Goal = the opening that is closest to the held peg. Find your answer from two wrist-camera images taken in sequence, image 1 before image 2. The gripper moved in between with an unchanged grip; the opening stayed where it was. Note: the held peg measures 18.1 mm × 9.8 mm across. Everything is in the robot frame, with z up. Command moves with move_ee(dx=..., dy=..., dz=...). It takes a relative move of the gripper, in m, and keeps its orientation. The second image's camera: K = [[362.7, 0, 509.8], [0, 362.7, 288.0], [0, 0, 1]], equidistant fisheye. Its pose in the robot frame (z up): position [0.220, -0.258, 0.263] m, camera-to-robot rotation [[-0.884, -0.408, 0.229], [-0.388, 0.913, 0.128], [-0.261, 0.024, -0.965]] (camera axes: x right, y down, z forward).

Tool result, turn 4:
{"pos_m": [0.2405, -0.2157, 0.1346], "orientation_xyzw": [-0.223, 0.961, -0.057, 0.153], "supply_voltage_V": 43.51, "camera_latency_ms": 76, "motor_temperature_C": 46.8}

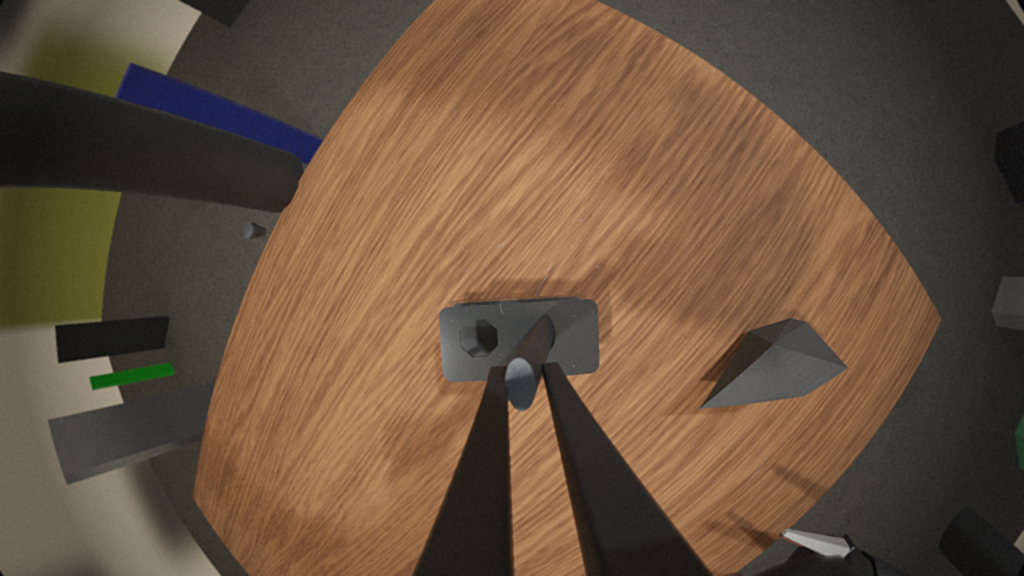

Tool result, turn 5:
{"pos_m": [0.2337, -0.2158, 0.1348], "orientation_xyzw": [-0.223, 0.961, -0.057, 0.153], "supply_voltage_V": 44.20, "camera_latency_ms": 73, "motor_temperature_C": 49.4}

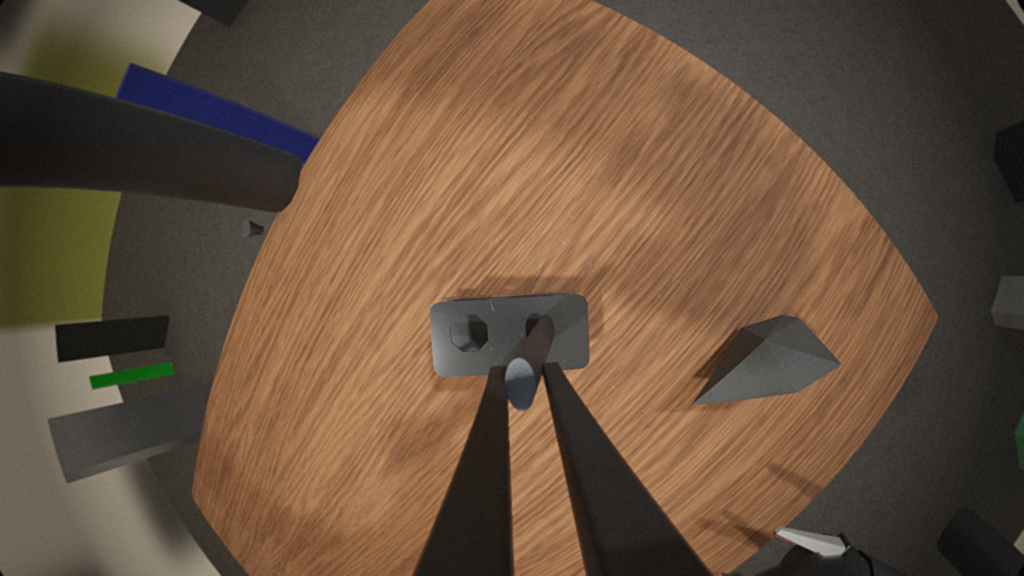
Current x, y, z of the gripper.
[0.2337, -0.2158, 0.1348]

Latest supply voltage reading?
44.20 V

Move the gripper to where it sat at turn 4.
move_ee(dx=0.0068, dy=0.0001, dz=-0.0002)
